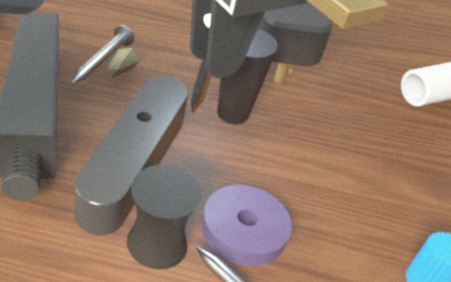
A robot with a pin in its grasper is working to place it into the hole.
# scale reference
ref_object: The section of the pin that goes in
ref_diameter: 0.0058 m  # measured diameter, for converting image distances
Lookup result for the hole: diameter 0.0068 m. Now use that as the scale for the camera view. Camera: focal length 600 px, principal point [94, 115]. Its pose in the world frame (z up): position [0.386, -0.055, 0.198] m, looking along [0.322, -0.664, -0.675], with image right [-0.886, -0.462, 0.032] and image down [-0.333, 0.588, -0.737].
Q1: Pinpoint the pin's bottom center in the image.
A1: [192, 112]
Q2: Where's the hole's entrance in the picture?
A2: [144, 116]
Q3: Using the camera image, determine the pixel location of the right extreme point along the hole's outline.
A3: [151, 118]
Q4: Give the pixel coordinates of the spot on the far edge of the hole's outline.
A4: [145, 111]
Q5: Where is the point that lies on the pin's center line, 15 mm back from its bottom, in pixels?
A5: [200, 89]
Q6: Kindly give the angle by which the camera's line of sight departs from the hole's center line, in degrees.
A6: 48
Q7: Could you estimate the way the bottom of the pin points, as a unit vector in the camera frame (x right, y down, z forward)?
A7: [-0.08, 0.67, 0.74]
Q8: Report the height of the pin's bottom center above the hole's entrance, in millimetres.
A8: 0.2
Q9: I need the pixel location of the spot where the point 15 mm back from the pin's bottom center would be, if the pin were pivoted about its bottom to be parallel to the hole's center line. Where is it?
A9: [197, 86]
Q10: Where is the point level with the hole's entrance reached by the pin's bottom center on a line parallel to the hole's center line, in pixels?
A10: [192, 113]
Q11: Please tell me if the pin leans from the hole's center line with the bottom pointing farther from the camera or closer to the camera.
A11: Farther
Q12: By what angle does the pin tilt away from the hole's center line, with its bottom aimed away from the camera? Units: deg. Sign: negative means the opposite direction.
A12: 5
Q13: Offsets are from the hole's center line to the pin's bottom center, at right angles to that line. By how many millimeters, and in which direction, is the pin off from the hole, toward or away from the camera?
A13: 7.4 mm away from the camera
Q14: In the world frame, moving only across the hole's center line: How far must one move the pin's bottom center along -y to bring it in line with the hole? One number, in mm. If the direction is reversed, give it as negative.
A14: -13.0
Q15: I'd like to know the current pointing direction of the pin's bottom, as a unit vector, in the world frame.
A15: [0.09, -0.06, -0.99]
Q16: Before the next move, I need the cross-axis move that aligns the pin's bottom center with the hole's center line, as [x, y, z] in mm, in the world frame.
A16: [18.0, 13.0, 0.0]
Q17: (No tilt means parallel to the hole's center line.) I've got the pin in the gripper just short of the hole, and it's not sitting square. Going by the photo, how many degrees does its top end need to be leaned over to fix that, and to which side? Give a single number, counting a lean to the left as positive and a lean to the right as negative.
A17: 4°
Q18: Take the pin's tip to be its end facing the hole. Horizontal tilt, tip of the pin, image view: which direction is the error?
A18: Left
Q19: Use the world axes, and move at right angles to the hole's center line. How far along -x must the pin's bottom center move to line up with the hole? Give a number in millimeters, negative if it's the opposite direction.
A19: -18.0
